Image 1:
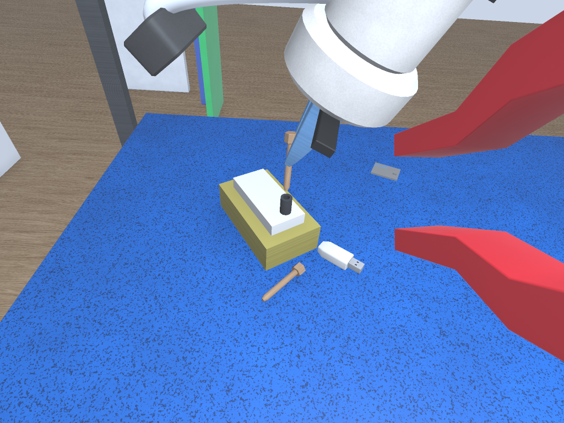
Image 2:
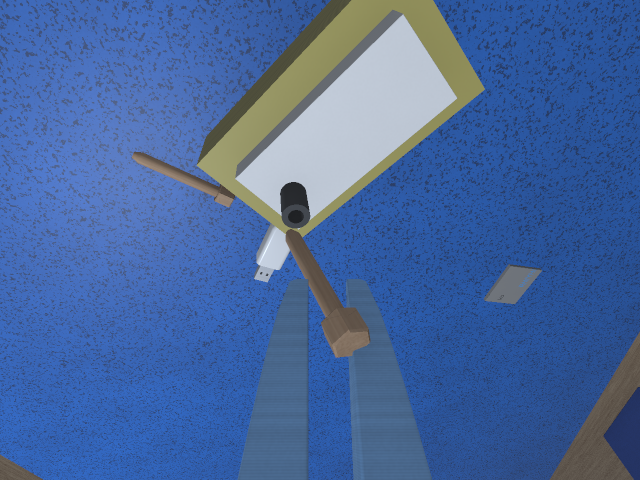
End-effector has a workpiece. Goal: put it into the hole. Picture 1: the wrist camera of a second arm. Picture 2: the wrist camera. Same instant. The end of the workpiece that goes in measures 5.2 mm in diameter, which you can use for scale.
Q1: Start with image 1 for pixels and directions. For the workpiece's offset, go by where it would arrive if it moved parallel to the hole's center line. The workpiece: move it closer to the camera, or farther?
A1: Farther

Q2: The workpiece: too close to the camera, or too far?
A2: Too close
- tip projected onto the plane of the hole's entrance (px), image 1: [285, 199]
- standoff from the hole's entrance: 9.8 mm

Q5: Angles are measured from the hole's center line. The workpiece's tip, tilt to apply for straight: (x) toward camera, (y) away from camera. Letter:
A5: y

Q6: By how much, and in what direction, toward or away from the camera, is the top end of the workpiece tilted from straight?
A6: 15° away from the camera
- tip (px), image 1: [286, 190]
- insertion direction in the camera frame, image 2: [-0.10, -0.61, 0.79]
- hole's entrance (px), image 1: [286, 197]
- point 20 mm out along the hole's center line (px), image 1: [288, 178]
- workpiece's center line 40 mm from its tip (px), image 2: [340, 322]
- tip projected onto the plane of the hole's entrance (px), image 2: [288, 216]

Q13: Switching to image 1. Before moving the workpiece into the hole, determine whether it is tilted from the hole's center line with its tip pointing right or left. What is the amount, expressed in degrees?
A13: left, 1°
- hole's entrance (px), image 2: [296, 216]
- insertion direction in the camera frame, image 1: [-0.05, 0.73, 0.68]
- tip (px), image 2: [290, 232]
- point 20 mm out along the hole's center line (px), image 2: [300, 253]

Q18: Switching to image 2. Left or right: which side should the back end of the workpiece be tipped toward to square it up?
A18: Left

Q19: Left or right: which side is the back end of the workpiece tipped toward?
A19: Right

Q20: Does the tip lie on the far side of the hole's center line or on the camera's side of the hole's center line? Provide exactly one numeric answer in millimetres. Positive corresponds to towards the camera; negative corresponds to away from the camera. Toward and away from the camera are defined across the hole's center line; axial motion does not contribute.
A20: 0.6

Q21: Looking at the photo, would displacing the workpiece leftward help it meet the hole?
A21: No

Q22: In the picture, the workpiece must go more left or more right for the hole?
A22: More right
